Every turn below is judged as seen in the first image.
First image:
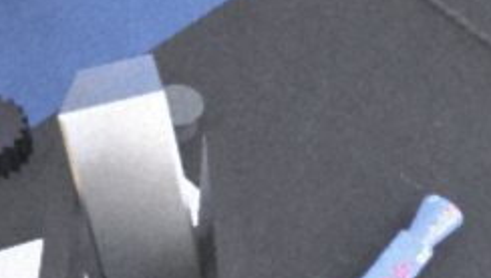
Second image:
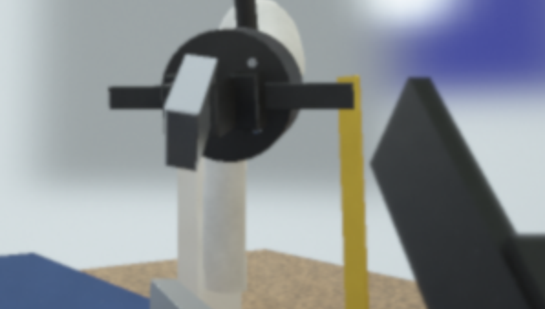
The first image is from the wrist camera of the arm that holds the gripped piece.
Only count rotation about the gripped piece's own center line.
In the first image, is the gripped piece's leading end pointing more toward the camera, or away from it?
Away
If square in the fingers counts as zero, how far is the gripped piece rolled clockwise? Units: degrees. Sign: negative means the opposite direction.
-13
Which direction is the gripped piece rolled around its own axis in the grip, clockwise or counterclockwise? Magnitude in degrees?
Counterclockwise, 13 deg
